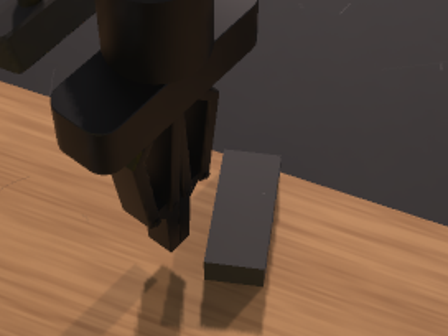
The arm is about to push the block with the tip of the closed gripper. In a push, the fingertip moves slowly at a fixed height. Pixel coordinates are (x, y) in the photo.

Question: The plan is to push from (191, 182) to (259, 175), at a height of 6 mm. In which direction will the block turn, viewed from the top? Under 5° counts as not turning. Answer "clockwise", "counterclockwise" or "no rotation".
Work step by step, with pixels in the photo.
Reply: In the photo, it goes mostly right.
The center of mass is at (243, 216).
The push's line passes above the center of mass.
Pushing right, above the center of mass, turns it clockwise.
Answer: clockwise
